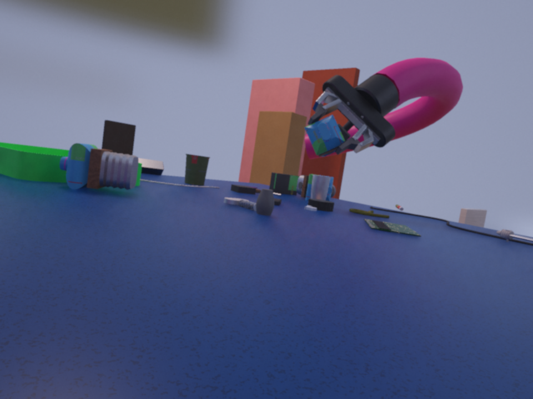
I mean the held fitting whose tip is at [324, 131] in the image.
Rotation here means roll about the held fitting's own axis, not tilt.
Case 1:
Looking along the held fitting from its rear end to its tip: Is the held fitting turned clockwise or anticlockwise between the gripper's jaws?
anticlockwise
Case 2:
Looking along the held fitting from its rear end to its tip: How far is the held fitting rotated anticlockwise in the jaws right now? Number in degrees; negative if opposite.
19
